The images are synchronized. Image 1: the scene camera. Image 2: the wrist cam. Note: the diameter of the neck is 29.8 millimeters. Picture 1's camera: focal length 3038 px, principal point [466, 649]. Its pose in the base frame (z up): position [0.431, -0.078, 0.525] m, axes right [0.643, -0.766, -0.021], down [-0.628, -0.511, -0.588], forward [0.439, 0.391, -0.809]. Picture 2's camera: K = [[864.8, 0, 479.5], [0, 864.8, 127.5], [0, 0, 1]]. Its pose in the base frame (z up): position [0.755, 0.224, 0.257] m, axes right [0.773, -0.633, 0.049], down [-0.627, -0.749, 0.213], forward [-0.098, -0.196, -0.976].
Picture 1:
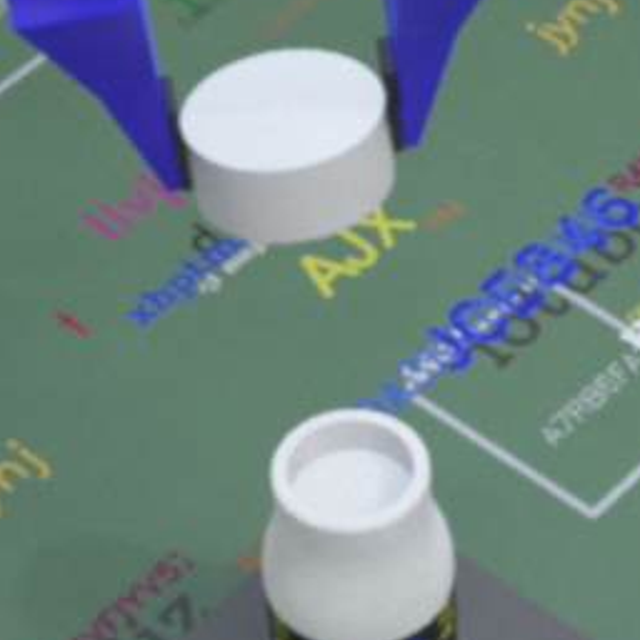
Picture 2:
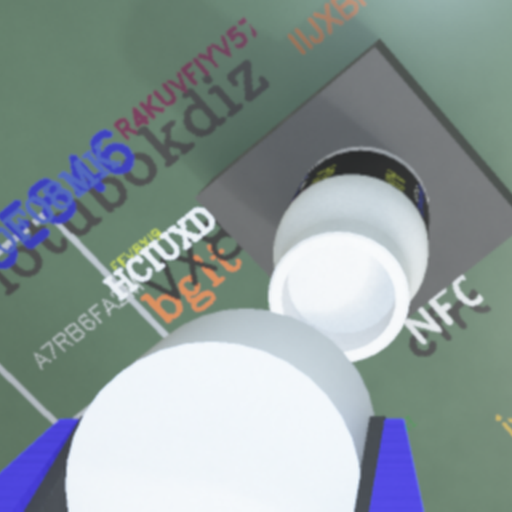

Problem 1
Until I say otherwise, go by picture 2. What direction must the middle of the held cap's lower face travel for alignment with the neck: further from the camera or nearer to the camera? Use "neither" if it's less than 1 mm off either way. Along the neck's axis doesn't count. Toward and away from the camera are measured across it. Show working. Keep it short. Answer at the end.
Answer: Picture 2: leading end at [248, 434], neck at [338, 299]
Picture 1: leading end at [295, 182], neck at [350, 468]
Let g be the gap along the axis, d the offset away from picture 2's camera, and s the offset to the right in picture 2
s ≈ -7.4 mm
In picture 2 it looks 20.0 mm out along the axis: 0.41 g + 0.91 d + 0.04 s = 20.0
In picture 1 it looks 50.0 mm out along the axis: 0.64 g - 0.75 d - 0.17 s = 50.0
Solving: g = 66.9 mm, d = -7.9 mm
Answer: Further

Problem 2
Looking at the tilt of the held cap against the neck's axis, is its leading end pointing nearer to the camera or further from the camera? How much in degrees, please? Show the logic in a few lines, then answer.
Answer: If it were straight, the held cap would be seen about 33° from end-on
It's seen about 26° from end-on
Its tail end leans 33 - 26 = 7° nearer to the camera, so its leading end points further from the camera
Answer: Further, 7 degrees

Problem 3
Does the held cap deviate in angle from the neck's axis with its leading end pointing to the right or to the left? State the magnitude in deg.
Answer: Right, 6 degrees
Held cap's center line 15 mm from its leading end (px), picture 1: [282, 110]
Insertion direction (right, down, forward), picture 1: [0.02, 0.59, 0.81]
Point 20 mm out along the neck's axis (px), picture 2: [327, 342]
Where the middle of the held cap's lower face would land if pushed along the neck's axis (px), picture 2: [315, 256]
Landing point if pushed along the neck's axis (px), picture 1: [318, 432]

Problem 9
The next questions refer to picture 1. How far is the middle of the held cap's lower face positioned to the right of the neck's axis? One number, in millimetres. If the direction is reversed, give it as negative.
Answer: -5.4

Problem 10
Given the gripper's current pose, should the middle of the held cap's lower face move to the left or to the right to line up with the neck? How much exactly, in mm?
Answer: Right, 5.4 mm
